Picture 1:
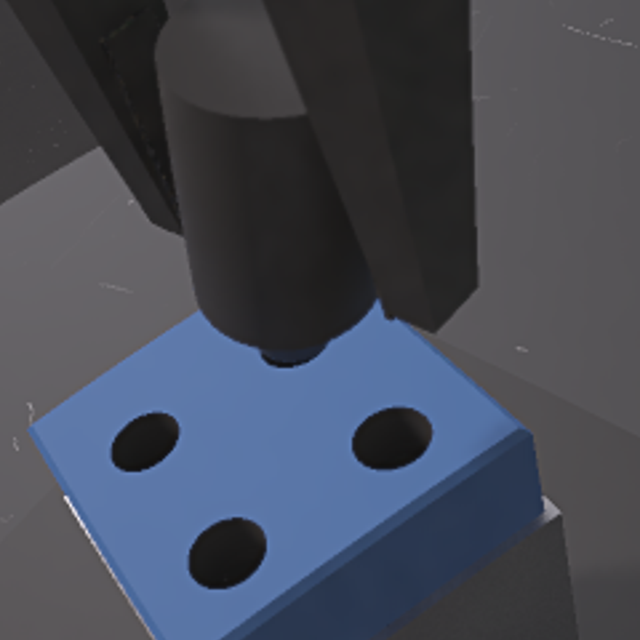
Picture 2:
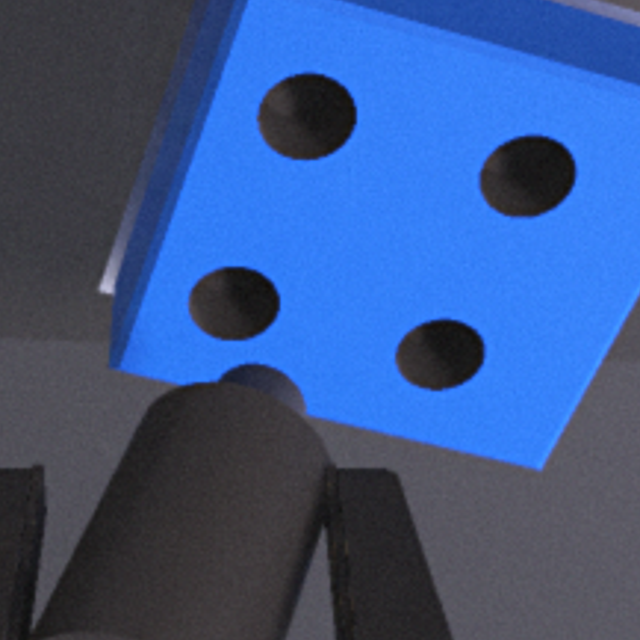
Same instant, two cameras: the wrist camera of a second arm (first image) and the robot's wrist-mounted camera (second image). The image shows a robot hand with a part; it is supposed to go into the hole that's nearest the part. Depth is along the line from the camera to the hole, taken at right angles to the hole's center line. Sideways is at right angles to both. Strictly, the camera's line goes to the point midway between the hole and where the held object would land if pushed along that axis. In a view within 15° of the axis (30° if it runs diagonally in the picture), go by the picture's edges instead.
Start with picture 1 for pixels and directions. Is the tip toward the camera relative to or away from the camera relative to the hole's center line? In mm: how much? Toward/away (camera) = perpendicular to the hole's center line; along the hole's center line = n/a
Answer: Toward, 2.1 mm

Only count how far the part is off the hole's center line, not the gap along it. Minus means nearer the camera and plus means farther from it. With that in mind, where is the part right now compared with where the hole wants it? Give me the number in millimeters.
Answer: -2.1 mm

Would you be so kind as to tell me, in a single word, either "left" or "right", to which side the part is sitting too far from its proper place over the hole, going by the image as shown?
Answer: left

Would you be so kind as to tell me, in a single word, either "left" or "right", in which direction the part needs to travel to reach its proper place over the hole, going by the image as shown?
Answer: right

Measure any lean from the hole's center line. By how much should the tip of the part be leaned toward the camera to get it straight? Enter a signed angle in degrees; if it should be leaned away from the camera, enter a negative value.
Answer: 14°

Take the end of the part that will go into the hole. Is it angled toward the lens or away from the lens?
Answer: Away from the lens

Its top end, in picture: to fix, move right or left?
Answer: left

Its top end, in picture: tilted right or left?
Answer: right
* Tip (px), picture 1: (292, 329)
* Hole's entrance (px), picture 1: (391, 437)
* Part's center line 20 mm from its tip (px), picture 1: (284, 200)
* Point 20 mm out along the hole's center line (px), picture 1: (354, 323)
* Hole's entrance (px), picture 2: (234, 304)
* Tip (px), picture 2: (261, 399)
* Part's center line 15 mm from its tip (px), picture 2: (216, 505)
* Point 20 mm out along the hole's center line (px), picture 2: (238, 422)
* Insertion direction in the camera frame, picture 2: [-0.01, -0.54, 0.84]
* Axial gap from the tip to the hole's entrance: 24.3 mm
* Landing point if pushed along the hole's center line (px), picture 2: (252, 255)
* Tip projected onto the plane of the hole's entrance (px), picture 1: (347, 468)

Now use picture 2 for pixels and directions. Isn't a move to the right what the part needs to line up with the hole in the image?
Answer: No

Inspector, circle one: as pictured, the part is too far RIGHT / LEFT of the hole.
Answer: Right
